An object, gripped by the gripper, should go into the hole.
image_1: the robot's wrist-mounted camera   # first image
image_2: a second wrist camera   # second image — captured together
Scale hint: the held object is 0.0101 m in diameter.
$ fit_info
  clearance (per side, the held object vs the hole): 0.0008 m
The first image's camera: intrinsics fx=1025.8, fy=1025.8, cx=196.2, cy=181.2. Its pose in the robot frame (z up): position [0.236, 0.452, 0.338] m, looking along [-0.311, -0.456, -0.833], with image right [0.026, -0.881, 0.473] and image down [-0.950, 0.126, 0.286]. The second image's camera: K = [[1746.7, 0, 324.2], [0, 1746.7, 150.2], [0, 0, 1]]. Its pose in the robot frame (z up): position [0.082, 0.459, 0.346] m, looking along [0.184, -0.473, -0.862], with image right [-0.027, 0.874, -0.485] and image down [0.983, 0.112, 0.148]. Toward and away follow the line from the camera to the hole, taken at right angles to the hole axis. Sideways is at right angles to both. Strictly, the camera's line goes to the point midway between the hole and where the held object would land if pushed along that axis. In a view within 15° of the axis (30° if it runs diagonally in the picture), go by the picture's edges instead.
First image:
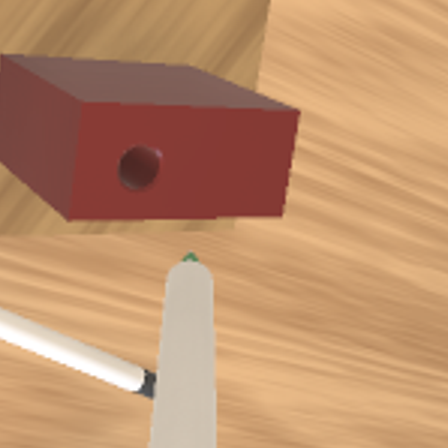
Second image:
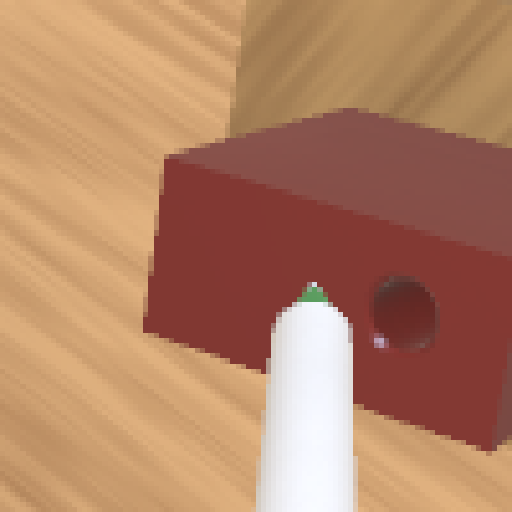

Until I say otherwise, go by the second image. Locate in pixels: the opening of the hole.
(401, 316)
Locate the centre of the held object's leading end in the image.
(314, 285)
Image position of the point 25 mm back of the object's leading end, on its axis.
(311, 349)
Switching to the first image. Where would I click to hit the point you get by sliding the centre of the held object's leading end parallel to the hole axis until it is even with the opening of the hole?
(136, 212)
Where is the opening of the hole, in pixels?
(140, 168)
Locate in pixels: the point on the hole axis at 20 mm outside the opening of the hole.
(176, 191)
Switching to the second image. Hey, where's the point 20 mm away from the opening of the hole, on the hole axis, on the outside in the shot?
(340, 347)
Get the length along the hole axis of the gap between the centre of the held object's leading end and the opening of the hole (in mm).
30.5 mm
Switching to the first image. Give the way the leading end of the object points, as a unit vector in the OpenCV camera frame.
[0.01, -0.25, 0.97]
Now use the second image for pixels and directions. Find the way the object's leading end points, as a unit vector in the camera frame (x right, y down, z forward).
[0.01, -0.25, 0.97]
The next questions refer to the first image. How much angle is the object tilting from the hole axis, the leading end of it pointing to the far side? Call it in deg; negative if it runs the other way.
+25
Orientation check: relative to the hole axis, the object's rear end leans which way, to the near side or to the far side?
Near side
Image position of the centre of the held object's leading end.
(190, 252)
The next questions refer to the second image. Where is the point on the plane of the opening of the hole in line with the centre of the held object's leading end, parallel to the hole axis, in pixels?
(411, 243)
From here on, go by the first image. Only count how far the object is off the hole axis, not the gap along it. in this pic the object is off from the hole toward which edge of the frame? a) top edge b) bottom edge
b
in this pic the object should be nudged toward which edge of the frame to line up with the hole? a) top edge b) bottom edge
a
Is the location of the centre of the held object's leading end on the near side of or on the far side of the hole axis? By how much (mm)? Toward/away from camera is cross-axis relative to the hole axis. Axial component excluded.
Far side, 6.4 mm
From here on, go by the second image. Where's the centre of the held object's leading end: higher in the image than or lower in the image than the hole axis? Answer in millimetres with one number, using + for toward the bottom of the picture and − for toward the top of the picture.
-9.5
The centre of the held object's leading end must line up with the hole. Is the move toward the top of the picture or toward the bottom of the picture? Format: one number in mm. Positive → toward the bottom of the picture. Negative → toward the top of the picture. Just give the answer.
+9.5
